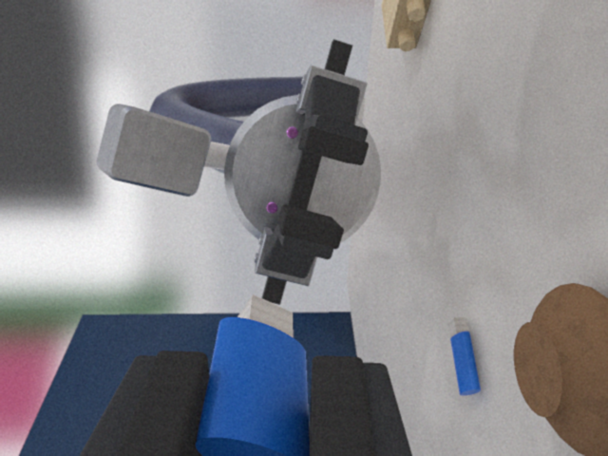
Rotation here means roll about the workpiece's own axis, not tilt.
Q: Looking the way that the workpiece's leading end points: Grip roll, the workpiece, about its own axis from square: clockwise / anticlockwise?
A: clockwise
